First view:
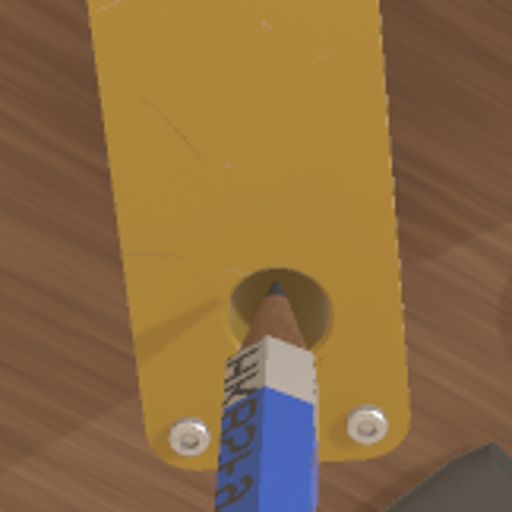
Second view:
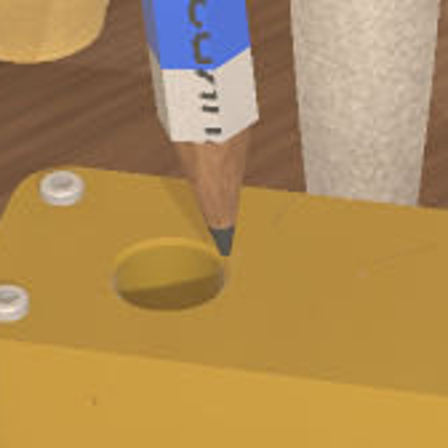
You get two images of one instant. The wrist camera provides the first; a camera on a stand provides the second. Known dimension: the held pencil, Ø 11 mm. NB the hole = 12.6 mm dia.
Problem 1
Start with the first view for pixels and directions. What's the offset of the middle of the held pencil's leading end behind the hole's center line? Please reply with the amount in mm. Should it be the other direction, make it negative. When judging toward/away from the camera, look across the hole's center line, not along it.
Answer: -6.7

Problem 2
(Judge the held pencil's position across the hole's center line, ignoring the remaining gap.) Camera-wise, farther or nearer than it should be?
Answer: Nearer

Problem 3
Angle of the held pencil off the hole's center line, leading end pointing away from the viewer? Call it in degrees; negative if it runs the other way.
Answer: -5

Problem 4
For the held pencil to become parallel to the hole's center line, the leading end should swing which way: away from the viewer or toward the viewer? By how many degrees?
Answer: 5° away
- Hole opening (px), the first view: [278, 316]
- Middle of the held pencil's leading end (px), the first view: [276, 285]
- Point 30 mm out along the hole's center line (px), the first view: [269, 464]
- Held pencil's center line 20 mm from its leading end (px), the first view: [271, 392]
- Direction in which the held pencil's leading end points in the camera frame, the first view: [0.00, -0.41, 0.91]
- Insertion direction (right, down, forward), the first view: [0.01, -0.33, 0.94]
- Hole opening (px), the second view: [169, 273]
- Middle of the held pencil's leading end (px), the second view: [225, 253]
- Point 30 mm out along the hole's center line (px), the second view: [158, 36]
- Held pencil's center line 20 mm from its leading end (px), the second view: [205, 94]
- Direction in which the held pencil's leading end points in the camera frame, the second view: [0.12, 0.72, 0.68]
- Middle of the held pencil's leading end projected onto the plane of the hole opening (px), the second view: [226, 284]
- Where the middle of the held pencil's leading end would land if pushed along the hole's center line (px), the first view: [277, 268]

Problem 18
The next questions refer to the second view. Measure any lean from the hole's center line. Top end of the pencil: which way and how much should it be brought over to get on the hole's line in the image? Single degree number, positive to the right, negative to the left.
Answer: 5°

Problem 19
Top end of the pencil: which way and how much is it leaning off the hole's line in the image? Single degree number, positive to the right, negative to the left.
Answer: -5°
